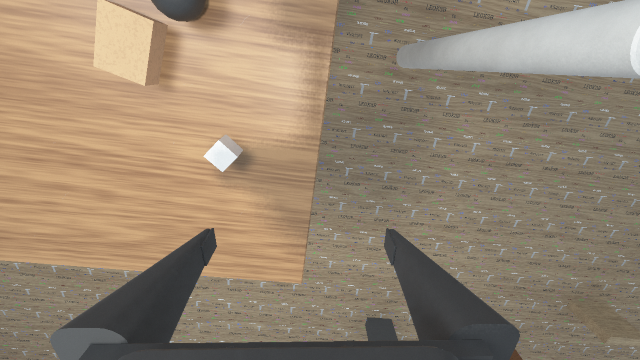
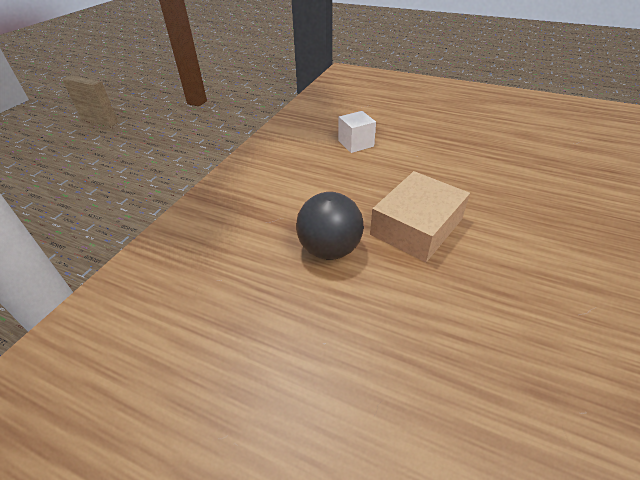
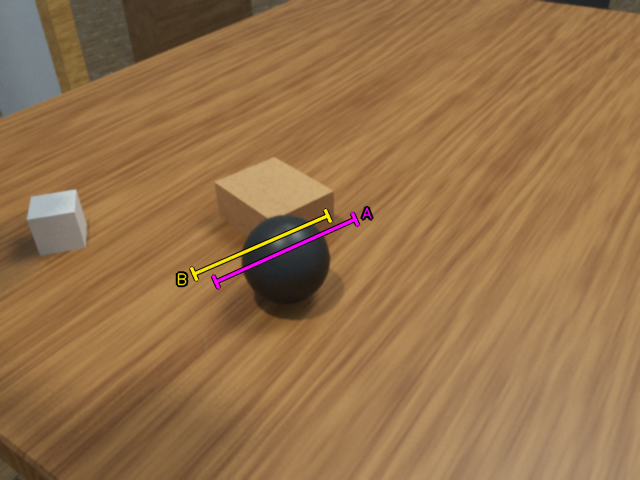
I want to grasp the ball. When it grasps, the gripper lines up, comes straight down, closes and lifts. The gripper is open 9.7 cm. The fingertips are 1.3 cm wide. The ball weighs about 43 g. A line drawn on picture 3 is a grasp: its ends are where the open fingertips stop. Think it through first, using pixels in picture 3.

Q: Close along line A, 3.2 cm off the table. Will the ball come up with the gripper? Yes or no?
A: Open fingertips: [215, 281] and [355, 219]
Way in: clear.
The fingers overlap it by 2.0 cm from their tips.
Width at the pads: 4.9 cm
Once gripped, the pads press on it about 10° from head-on.
Weight: about 43 g
Center of mass: [285, 259], 0.0 cm horizontally from the middle of where it's gripped
The pads can hold that.
Answer: Yes
